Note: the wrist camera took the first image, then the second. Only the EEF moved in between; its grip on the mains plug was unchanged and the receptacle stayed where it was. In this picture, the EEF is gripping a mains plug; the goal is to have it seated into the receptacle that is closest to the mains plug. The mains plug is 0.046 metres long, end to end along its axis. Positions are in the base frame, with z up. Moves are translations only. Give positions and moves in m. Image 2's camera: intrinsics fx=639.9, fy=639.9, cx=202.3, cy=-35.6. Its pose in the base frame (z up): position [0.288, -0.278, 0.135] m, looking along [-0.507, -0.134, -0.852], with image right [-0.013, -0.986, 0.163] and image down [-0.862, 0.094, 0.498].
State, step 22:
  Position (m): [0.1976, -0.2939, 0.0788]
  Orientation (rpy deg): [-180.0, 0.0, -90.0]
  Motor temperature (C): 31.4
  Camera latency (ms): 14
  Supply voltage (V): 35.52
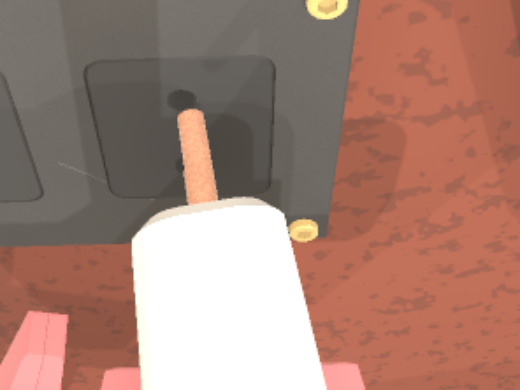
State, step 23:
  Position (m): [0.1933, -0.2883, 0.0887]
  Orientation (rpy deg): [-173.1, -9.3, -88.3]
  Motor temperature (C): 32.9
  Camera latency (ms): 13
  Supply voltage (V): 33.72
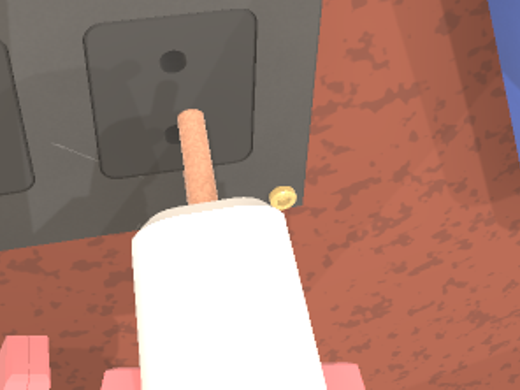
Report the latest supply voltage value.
33.72 V

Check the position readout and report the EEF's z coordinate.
0.0887 m

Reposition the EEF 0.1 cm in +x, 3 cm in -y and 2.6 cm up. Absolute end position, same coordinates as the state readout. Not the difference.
[0.1943, -0.3183, 0.1147]
